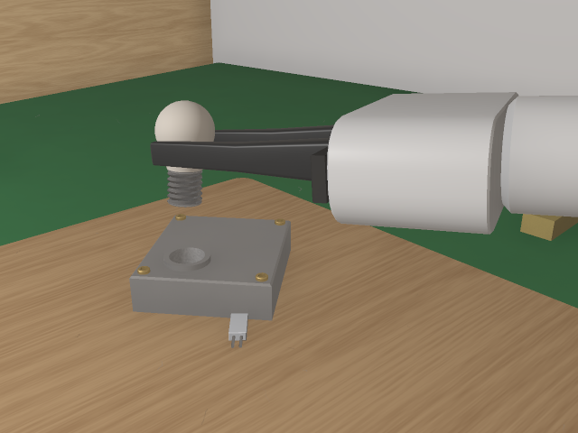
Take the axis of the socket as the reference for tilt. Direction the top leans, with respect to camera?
Away from the camera.
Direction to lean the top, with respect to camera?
Toward the camera.
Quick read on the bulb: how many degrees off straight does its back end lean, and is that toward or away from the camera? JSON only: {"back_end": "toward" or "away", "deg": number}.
{"back_end": "away", "deg": 5.5}
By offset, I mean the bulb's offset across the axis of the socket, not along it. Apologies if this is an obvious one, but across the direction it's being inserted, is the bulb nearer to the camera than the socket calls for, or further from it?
nearer
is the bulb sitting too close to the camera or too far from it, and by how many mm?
too close to the camera, 3 mm
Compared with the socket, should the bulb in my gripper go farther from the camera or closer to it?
It should go farther from the camera.
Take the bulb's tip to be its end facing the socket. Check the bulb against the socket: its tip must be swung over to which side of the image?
Right
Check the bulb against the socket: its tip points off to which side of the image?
Left
